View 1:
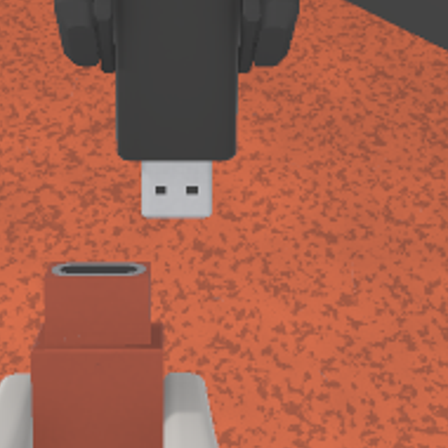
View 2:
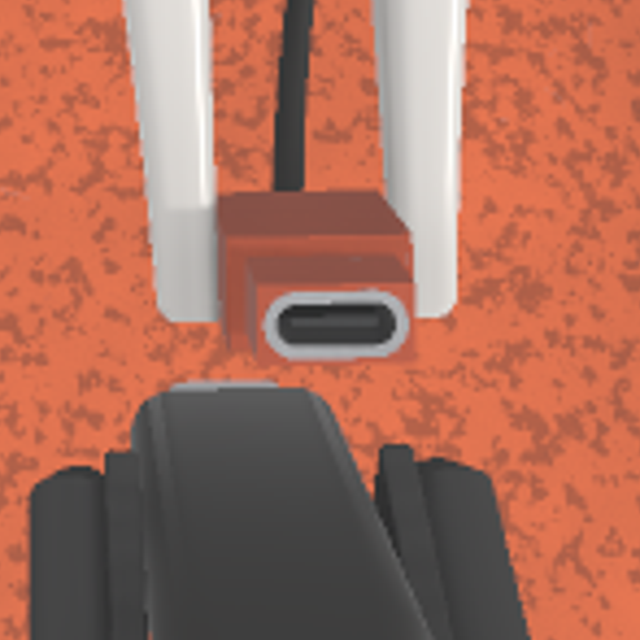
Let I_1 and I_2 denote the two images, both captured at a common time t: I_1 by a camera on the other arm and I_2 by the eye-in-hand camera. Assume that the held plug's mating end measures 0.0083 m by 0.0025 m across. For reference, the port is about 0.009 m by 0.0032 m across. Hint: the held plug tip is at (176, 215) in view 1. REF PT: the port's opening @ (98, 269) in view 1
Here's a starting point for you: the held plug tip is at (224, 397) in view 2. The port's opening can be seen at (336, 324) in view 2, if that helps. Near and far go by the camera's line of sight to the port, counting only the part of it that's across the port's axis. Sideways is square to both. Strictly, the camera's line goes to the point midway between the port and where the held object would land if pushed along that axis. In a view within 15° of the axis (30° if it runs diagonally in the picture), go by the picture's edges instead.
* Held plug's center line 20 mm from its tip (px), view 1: (176, 44)
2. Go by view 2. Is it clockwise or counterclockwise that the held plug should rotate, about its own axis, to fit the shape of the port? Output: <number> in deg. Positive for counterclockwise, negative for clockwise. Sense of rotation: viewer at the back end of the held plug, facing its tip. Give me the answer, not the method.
0
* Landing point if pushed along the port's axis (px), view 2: (217, 371)
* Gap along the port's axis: 6 mm
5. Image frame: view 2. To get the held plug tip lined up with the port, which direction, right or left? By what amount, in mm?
Right, 10 mm
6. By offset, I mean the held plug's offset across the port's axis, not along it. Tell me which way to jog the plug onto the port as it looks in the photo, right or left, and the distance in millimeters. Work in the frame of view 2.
Right, 10 millimeters
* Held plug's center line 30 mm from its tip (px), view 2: (274, 591)
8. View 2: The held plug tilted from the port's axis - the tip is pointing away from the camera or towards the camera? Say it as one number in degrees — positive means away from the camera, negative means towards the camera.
0
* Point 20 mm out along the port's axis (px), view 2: (385, 422)
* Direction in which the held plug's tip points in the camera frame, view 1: [-0.01, 0.98, 0.20]
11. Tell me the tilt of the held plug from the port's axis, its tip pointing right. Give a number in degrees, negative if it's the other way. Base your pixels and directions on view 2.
0
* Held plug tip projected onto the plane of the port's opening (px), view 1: (176, 261)
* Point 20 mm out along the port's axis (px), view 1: (95, 95)
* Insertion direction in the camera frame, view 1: [-0.01, 0.98, 0.20]
